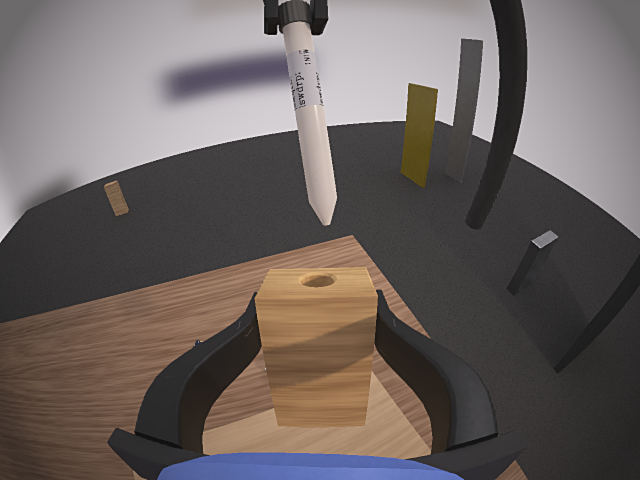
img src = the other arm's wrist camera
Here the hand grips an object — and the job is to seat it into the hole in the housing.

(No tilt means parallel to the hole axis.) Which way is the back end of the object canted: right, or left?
It's canted left.

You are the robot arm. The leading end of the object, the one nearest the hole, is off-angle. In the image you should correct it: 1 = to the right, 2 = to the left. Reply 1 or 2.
2

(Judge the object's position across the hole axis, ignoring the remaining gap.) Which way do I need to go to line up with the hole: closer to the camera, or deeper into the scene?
Closer to the camera.

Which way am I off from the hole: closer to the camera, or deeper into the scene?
Deeper into the scene.

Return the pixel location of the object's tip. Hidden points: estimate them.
(326, 224)

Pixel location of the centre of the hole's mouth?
(317, 279)

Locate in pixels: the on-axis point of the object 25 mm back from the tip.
(318, 168)

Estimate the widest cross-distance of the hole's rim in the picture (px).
33 px

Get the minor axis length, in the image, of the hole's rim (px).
13 px

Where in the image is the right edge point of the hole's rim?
(334, 278)

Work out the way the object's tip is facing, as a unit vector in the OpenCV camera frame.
[0.15, 0.95, 0.27]

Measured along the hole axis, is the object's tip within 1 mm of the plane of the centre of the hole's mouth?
no

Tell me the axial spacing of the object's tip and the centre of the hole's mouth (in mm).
19.3 mm

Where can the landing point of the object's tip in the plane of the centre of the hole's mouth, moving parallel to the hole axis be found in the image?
(327, 265)

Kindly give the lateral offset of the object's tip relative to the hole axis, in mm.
16.2 mm
